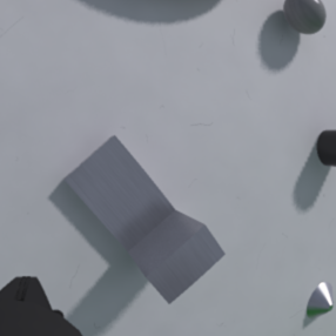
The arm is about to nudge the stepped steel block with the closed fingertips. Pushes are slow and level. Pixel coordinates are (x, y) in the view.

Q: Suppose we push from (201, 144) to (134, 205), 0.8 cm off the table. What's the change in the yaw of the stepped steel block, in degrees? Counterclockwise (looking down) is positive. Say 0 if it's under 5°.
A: 30
